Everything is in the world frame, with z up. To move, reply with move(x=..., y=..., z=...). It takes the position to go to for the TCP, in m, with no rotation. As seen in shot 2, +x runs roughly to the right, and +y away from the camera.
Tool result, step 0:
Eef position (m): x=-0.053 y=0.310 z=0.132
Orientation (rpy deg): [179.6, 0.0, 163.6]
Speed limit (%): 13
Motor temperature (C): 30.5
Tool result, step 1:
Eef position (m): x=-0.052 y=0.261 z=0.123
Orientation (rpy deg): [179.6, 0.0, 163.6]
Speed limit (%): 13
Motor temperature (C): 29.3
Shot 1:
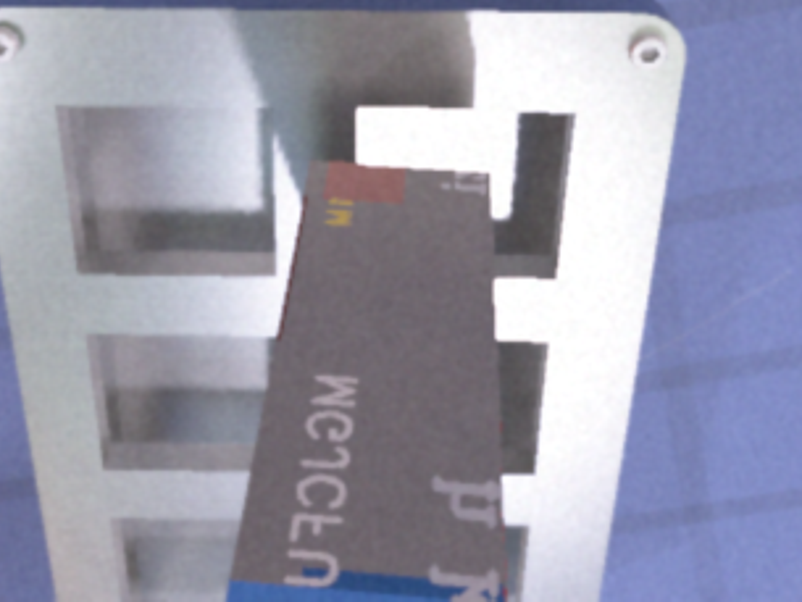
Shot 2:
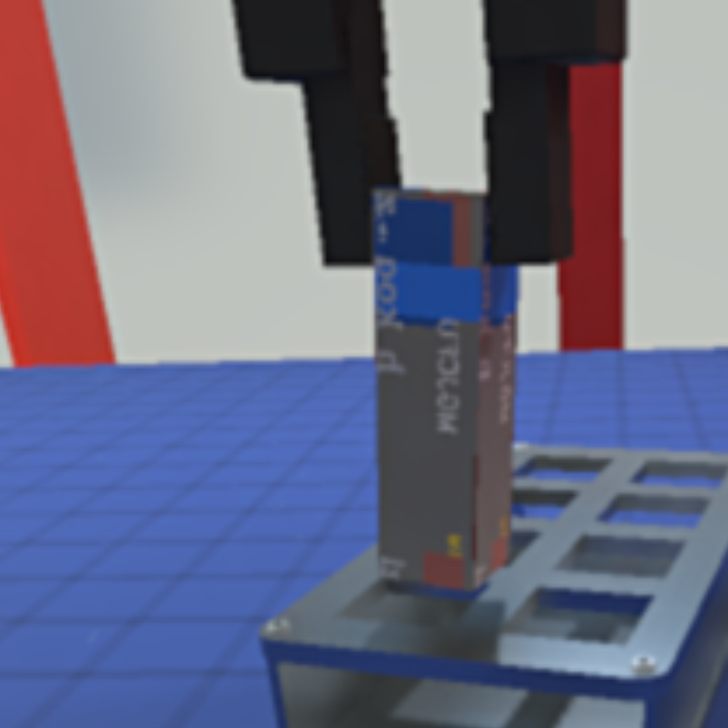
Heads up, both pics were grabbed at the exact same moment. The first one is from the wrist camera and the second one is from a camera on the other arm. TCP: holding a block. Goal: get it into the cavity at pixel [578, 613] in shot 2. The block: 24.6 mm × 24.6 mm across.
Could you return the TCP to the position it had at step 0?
move(x=-0.053, y=0.310, z=0.132)

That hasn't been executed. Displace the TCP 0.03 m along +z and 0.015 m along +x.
move(x=-0.037, y=0.261, z=0.153)
